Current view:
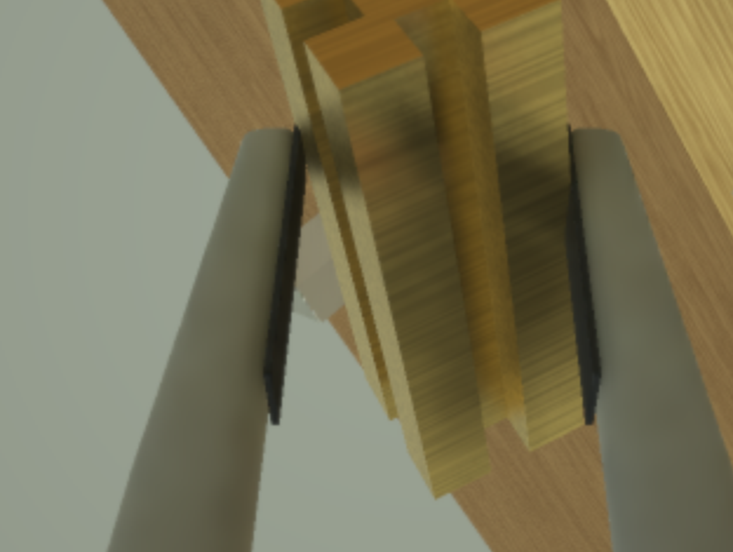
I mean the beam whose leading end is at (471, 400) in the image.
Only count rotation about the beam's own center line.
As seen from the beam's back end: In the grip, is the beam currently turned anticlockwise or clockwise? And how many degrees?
26° anticlockwise
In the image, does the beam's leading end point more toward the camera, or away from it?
away
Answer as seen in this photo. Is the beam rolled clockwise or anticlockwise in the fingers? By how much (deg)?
26° anticlockwise
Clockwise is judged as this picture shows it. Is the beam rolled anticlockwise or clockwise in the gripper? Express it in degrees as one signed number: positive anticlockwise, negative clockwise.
26
